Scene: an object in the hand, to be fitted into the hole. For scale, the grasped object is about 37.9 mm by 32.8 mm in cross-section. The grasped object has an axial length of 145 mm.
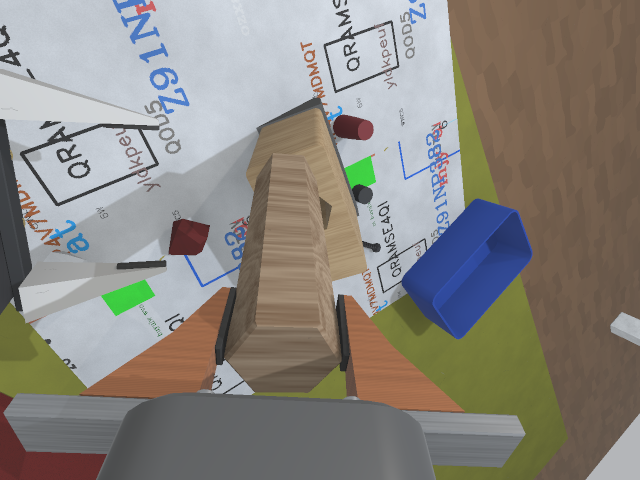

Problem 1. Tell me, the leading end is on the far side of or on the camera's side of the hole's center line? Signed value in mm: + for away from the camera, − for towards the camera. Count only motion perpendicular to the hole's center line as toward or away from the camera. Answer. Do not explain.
-31.3

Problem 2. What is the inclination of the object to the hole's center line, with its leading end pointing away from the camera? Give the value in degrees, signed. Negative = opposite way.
1

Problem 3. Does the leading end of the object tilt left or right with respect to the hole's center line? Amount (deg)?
3° left
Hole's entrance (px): [306, 214]
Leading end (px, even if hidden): [287, 178]
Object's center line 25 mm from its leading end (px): [286, 195]
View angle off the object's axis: 23°
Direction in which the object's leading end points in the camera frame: [-0.07, -0.53, 0.84]
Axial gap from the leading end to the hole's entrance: 11.0 mm
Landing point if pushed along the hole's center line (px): [287, 171]
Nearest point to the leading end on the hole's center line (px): [306, 222]
